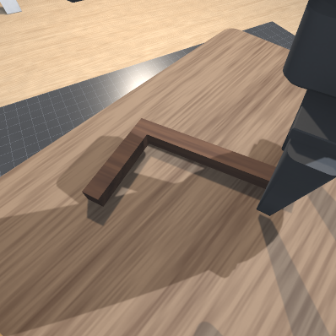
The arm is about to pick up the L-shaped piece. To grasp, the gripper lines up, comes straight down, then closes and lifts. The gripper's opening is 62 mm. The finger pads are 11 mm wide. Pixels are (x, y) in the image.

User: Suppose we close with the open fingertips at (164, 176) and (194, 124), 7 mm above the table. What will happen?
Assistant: It's held firmly, and lifts cleanly.
